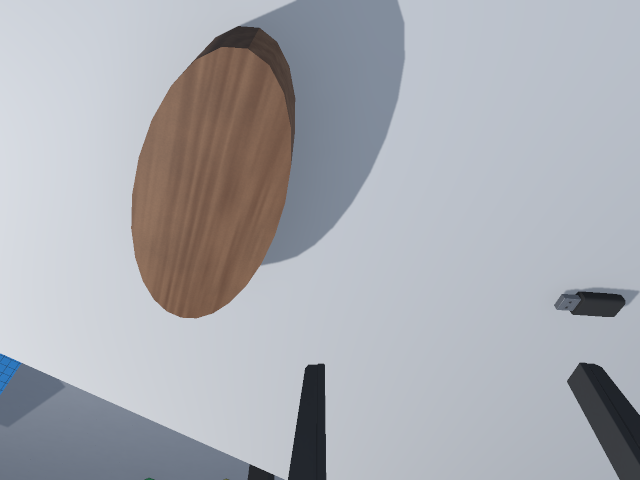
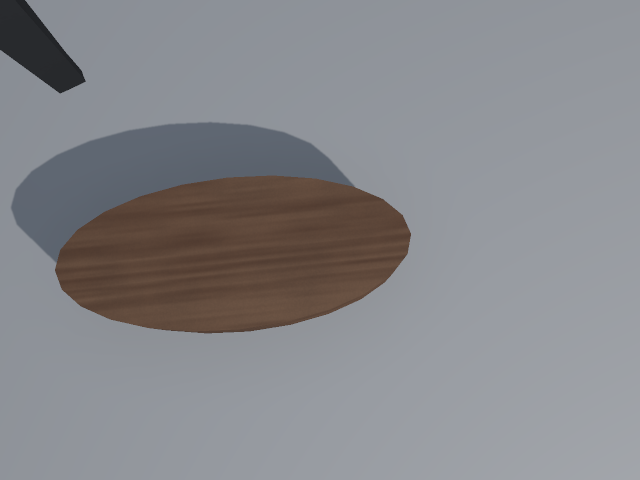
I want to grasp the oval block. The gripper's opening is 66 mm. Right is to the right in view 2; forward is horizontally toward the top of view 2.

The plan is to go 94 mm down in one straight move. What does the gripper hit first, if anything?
Nothing
